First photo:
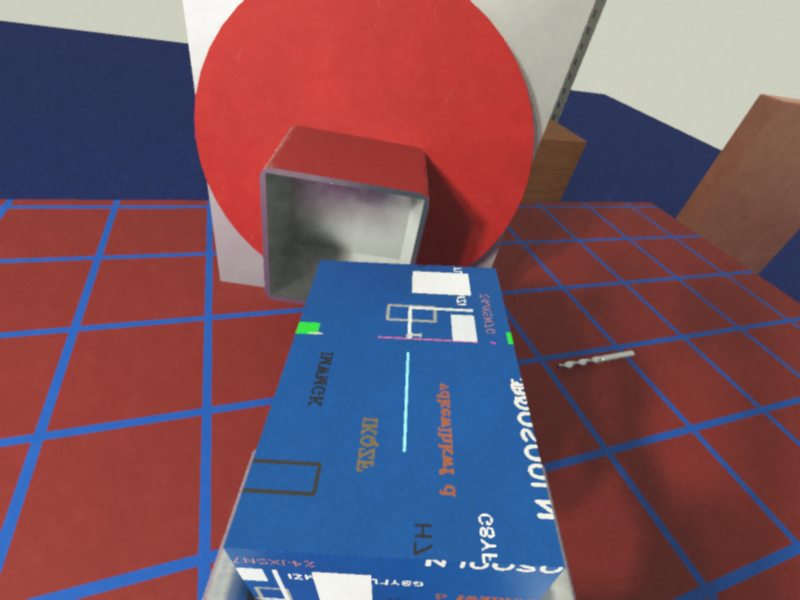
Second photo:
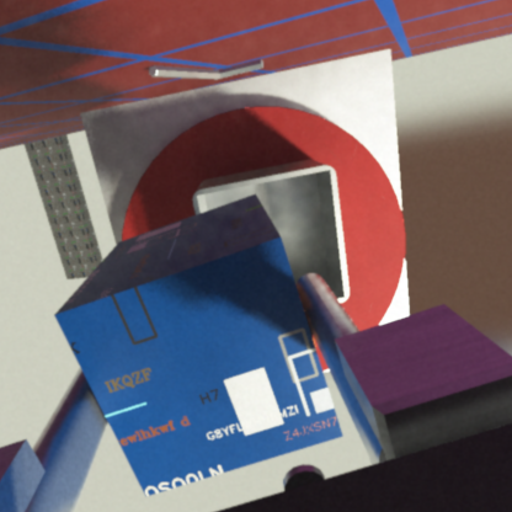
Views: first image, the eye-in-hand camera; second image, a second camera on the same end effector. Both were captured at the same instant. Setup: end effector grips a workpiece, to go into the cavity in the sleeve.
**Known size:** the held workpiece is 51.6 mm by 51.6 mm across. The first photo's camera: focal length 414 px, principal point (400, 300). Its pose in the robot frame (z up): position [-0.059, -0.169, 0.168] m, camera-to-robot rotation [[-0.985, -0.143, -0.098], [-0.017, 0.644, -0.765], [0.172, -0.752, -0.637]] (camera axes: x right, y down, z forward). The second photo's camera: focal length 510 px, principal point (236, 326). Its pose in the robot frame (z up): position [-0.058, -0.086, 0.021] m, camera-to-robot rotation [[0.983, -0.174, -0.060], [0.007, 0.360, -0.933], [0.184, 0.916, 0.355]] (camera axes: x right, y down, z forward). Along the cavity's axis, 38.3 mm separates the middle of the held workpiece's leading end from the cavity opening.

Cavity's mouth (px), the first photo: (340, 252)
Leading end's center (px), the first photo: (404, 327)
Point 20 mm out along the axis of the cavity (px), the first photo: (333, 282)
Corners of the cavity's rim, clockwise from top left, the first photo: (265, 172), (424, 199), (398, 314), (269, 295)
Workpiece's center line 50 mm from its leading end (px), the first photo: (397, 470)
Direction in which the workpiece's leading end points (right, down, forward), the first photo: [0.04, -0.64, 0.77]
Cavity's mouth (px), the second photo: (273, 248)
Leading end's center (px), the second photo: (211, 284)
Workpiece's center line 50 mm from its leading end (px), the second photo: (209, 334)
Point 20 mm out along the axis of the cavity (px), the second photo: (277, 259)
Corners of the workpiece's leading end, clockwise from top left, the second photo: (118, 242), (255, 193), (297, 323), (171, 365)
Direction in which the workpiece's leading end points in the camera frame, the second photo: [-0.03, -0.36, 0.93]
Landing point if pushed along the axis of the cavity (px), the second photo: (214, 259)
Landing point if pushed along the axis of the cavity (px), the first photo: (405, 261)
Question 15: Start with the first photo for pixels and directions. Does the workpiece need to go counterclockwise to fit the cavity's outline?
No
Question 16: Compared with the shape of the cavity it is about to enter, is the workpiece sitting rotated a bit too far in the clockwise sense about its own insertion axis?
No
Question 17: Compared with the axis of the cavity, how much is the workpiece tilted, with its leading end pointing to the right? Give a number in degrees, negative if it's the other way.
1
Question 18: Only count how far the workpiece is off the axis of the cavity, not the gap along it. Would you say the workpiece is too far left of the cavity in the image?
No
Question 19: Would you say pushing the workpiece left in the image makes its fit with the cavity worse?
No
